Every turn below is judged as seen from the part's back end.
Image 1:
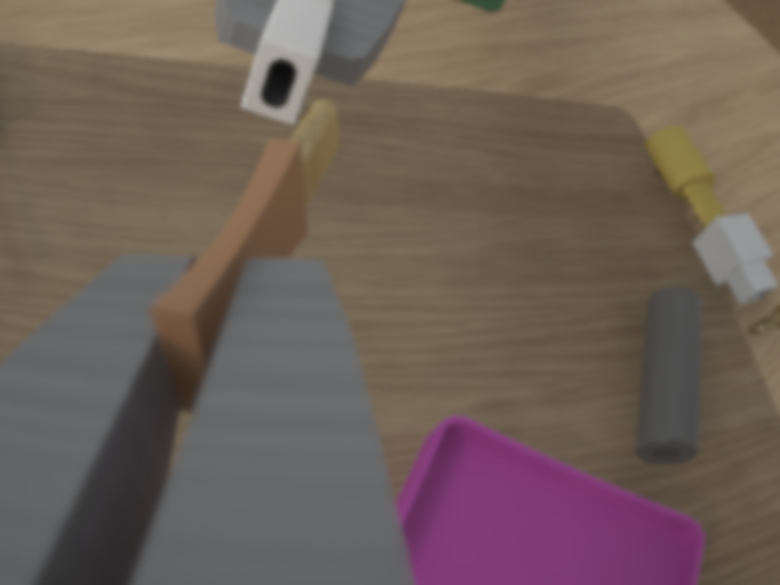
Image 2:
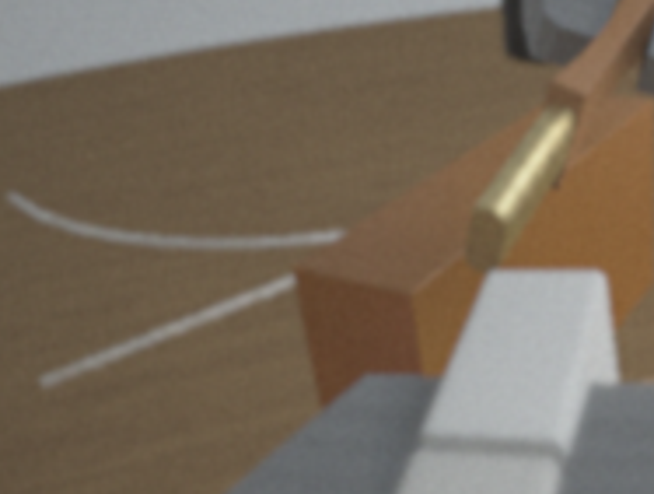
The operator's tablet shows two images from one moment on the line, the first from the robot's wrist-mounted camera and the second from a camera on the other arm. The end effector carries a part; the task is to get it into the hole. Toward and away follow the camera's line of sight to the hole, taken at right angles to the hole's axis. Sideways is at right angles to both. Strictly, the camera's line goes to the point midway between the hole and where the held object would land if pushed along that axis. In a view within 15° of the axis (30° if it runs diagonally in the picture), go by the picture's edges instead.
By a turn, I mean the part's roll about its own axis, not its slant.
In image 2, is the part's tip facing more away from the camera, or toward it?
Toward
